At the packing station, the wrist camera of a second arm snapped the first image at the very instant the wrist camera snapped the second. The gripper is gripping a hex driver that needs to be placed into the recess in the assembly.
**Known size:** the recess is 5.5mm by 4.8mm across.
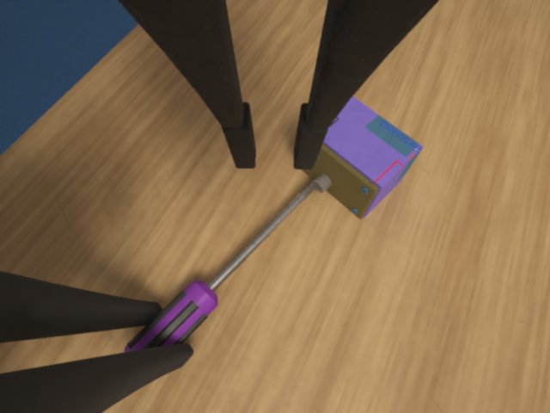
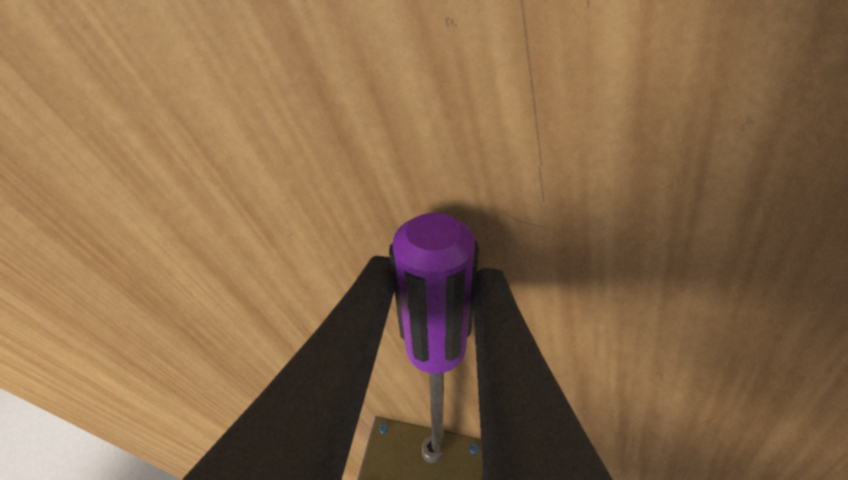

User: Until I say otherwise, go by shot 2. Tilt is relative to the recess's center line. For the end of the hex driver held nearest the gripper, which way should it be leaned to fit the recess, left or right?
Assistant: right
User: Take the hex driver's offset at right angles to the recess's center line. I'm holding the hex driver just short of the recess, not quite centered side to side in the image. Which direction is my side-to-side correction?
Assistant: Leftward.
